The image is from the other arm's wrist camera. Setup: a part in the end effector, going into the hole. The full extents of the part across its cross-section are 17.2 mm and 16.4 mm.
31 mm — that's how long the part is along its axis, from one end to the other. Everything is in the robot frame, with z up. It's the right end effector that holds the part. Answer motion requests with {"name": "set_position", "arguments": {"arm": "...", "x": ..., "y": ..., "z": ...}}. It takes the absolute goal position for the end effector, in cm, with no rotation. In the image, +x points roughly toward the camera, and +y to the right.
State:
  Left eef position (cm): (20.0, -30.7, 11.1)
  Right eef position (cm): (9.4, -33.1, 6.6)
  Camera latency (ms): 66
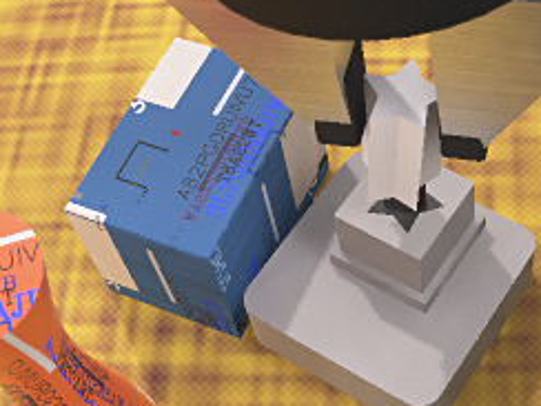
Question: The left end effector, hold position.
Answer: {"name": "set_position", "arguments": {"arm": "left", "x": 20.0, "y": -30.7, "z": 11.1}}
